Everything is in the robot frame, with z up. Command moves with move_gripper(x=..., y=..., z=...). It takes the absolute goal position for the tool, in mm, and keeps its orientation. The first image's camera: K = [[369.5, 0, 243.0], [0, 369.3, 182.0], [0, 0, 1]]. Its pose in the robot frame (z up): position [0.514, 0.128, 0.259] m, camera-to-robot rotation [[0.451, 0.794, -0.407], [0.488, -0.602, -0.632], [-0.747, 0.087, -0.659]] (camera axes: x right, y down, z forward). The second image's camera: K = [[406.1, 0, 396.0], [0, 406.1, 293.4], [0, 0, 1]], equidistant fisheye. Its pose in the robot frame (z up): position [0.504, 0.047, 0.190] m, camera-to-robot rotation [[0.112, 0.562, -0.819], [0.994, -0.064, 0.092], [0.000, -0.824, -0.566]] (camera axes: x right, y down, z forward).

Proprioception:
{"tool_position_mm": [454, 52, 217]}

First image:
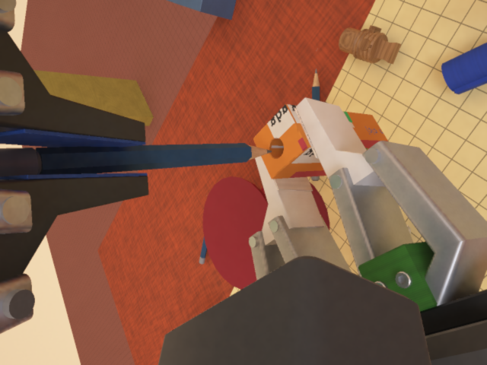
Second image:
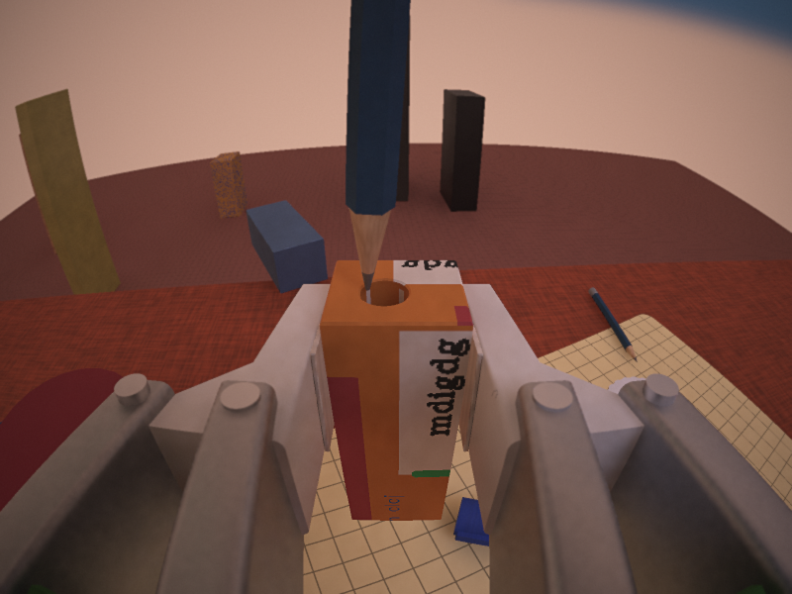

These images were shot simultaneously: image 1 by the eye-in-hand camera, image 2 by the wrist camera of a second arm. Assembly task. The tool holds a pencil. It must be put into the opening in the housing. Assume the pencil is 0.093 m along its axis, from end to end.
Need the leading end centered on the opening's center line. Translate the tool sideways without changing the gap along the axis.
move_gripper(x=455, y=55, z=217)
